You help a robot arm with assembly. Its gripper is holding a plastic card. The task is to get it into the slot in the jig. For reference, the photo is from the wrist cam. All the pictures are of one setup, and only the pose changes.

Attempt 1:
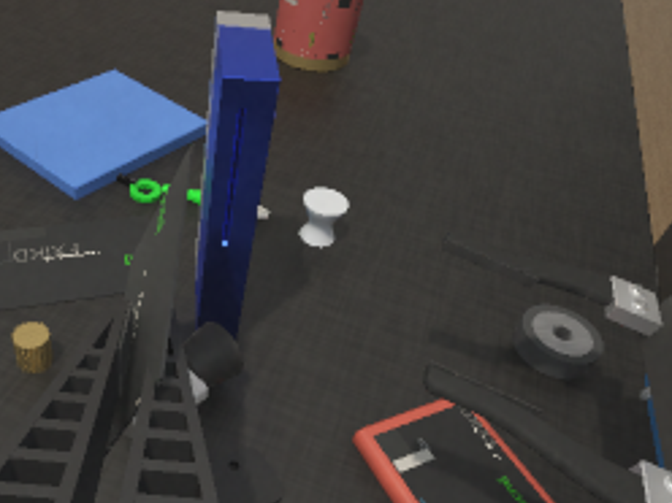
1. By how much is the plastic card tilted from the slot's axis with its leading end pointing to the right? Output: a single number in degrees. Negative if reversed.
4.8
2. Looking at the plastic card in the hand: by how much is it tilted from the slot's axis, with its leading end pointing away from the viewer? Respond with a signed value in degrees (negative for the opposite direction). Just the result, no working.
-2.4
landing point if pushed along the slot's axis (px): (161, 185)

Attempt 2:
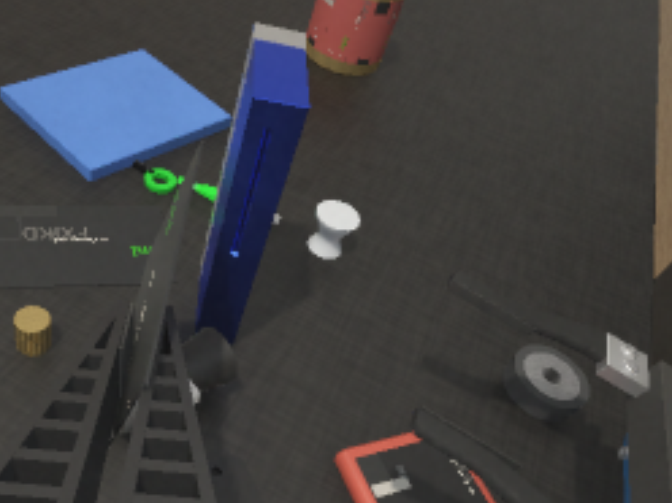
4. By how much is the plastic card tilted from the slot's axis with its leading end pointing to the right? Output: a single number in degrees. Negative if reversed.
4.0
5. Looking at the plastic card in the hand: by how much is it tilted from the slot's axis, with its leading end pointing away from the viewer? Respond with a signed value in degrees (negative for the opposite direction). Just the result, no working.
-2.4
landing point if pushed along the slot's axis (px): (177, 181)

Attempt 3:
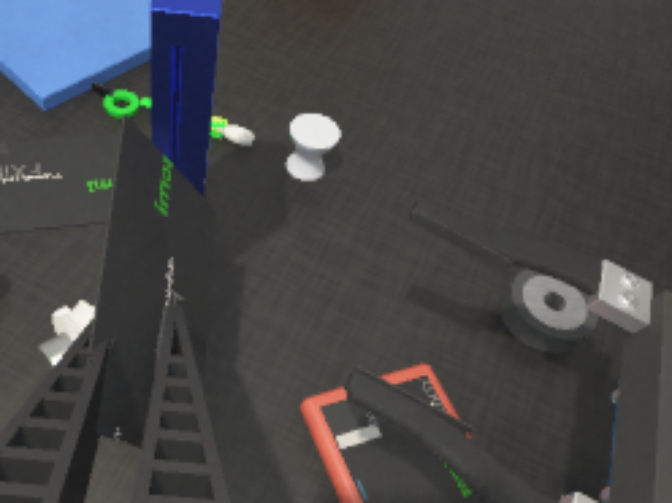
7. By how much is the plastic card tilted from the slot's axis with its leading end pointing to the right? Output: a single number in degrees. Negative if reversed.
-1.3
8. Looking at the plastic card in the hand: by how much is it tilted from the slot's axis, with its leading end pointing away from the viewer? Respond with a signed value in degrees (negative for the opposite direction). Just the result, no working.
-10.7
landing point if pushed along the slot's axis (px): (177, 151)

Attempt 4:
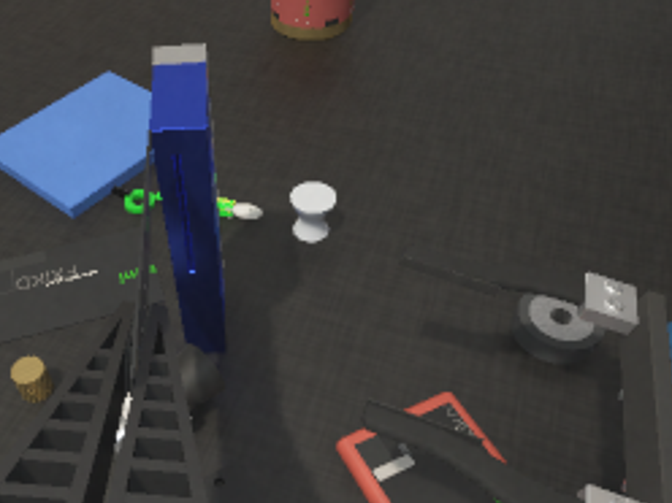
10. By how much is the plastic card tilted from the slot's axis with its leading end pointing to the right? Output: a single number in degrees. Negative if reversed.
0.0
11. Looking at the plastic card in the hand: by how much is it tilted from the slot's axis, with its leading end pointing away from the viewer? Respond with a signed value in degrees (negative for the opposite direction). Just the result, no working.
0.0
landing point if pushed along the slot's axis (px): (149, 189)

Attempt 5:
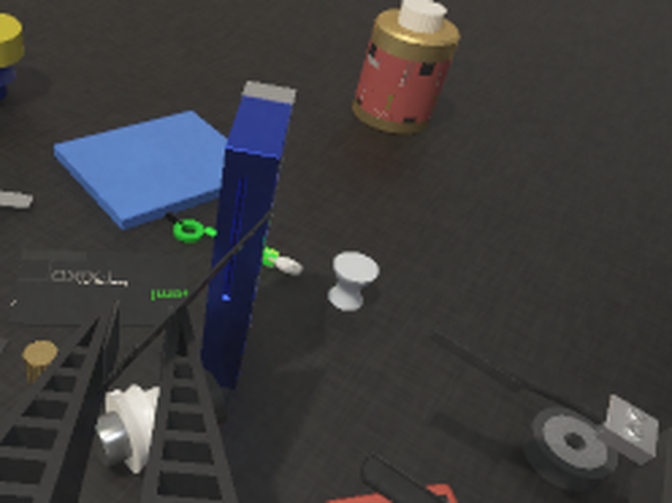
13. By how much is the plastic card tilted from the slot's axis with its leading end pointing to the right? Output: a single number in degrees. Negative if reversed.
17.1
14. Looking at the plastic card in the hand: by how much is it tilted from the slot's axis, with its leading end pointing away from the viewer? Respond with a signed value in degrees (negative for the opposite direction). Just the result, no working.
6.8
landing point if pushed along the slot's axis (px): (242, 230)

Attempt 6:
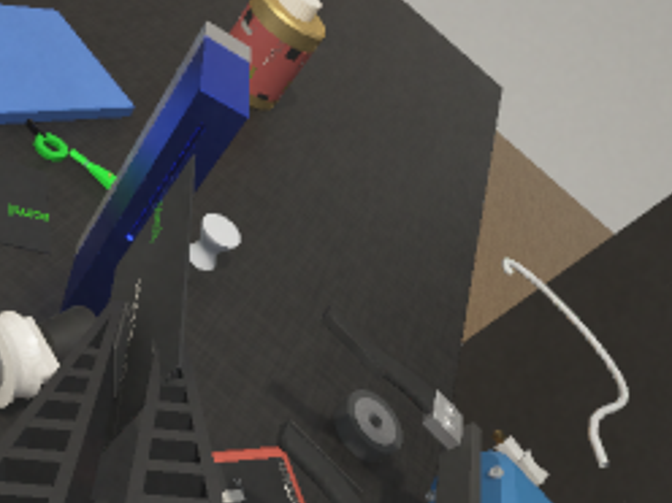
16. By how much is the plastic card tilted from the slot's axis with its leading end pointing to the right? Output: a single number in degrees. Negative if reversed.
-0.9
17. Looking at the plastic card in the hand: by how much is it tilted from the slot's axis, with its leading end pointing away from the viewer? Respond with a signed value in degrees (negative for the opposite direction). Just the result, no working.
2.7
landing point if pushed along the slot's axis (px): (156, 195)

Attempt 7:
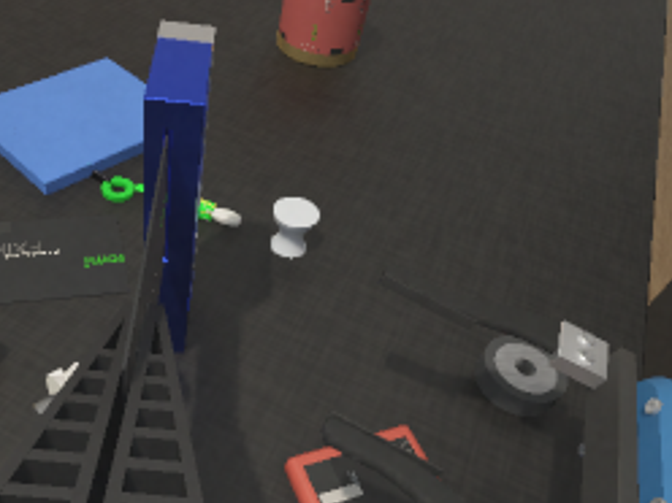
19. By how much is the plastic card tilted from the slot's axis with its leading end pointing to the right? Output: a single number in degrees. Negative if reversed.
0.0
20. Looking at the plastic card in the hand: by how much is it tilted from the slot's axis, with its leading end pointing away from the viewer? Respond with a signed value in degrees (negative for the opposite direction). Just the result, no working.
0.0
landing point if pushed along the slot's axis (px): (165, 201)

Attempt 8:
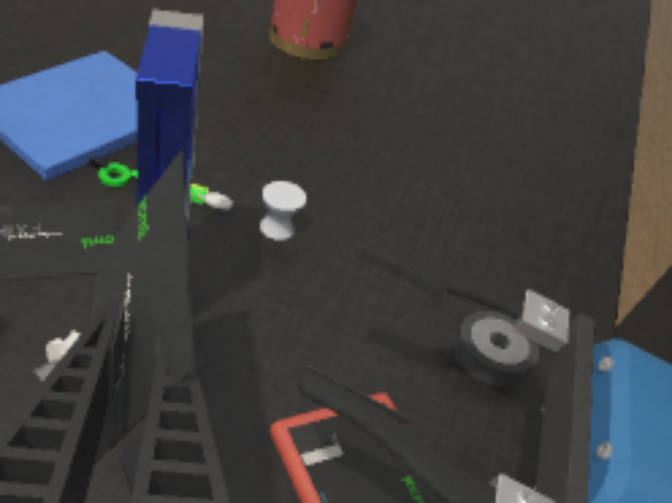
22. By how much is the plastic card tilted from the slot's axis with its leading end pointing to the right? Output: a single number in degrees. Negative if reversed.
-6.1
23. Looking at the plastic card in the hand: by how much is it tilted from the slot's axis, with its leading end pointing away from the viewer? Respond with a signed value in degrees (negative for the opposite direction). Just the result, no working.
4.1
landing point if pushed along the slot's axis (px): (144, 172)
